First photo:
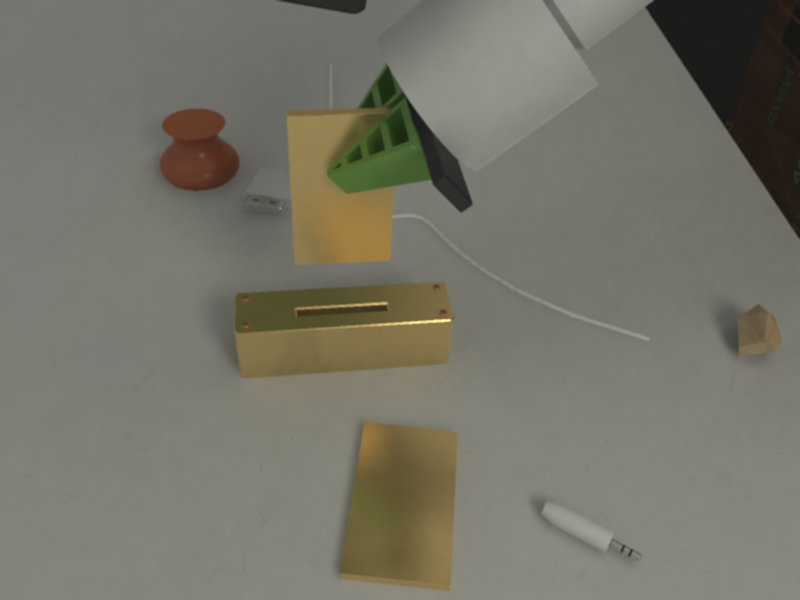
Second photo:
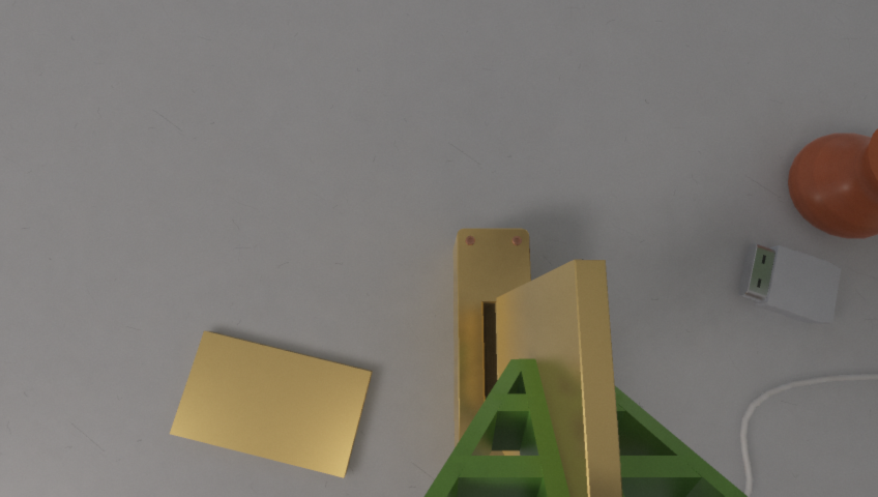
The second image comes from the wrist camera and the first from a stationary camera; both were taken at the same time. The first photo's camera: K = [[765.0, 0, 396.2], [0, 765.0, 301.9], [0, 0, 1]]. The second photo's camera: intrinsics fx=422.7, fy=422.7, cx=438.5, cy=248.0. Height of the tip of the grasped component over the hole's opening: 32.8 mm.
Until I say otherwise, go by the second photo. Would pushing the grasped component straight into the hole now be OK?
Yes. It's lined up and straight, so slide it straight in.
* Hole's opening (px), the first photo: x=342, y=309
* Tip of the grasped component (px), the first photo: x=342, y=260
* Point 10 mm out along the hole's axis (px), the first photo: x=342, y=295
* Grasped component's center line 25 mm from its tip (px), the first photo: x=342, y=219
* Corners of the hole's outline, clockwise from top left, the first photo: x=296, y=308, x=386, y=303, x=387, y=309, x=296, y=315
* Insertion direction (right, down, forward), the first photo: [-0.05, 0.73, 0.68]
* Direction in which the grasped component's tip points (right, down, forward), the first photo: [-0.05, 0.73, 0.69]
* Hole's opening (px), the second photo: x=490, y=361
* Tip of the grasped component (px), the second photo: x=505, y=370
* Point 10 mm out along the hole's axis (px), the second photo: x=494, y=363
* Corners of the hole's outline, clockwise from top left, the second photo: x=483, y=302, x=495, y=302, x=498, y=424, x=485, y=424
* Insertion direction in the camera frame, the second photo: [-0.02, 0.19, 0.98]
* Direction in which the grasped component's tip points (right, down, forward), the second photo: [-0.01, 0.18, 0.98]
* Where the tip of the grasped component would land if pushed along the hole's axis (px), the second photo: x=491, y=362
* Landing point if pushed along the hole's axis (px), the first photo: x=342, y=309

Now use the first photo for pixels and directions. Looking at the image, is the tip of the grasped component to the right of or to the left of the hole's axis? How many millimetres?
0 mm
